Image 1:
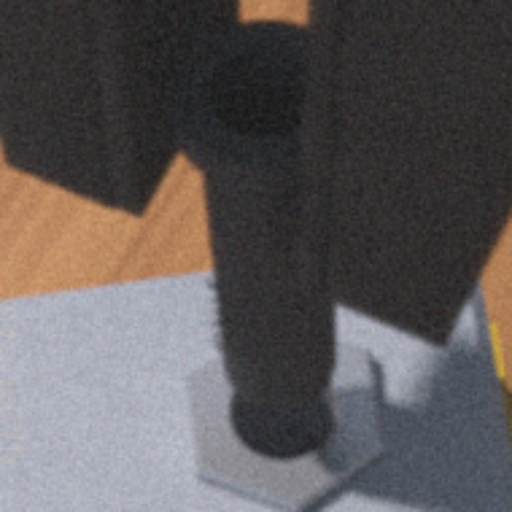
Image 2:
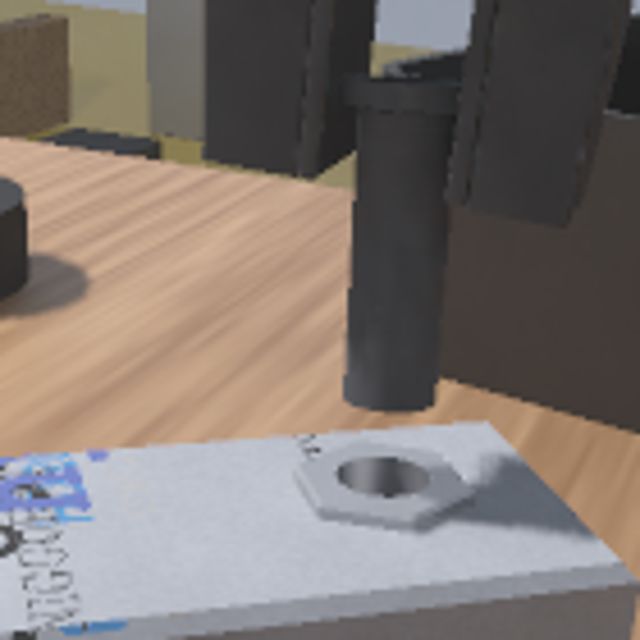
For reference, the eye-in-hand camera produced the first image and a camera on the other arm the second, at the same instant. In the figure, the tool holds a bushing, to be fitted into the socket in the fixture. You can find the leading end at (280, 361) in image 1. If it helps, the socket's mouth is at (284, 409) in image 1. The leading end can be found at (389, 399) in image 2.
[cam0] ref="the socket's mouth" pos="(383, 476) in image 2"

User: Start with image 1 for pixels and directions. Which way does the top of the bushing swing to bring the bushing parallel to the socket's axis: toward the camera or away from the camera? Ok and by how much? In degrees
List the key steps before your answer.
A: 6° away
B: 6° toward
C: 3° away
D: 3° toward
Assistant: If it were straight, the bushing would be seen about 29° from end-on
It's seen about 35° from end-on
Its top leans 35 - 29 = 6° away from the camera, so its leading end points toward the camera
Answer: B
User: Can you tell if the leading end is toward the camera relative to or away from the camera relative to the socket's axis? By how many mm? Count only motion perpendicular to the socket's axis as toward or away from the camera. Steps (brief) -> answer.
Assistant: Image 1: leading end at (280, 361), socket at (284, 409)
Image 2: leading end at (389, 399), socket at (383, 476)
Let g be the gap along the axis, d the offset away from image 1's camera, and s the offset to the right in image 1
s ≈ 0.1 mm
In image 1 it looks 3.5 mm out along the axis: 0.46 g + 0.89 d = 3.5
In image 2 it looks 6.8 mm out along the axis: 0.9 g + 0.4 d + 0.14 s = 6.8
Solving: g = 7.5 mm, d = 0.0 mm
Answer: 0.0 mm
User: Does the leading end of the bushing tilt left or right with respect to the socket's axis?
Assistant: left
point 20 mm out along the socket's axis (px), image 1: (268, 270)
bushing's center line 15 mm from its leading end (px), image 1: (271, 228)
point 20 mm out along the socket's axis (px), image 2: (398, 264)
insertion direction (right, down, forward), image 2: [-0.07, 0.90, 0.44]
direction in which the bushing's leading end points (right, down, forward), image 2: [-0.07, 0.94, 0.34]
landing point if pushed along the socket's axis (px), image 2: (384, 475)
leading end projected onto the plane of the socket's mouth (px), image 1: (285, 408)
